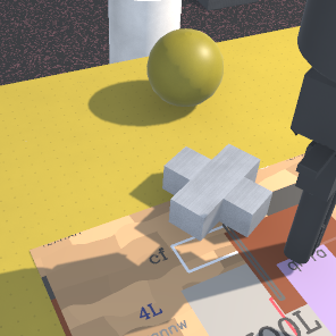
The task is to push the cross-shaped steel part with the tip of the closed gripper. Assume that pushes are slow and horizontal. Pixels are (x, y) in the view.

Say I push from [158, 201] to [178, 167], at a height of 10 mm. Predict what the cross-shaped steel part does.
It slides, and turns clockwise by about 35° (seen from above).

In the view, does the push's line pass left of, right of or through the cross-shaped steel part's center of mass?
Left of it

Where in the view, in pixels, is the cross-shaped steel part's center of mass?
[215, 190]

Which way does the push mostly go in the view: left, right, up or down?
up
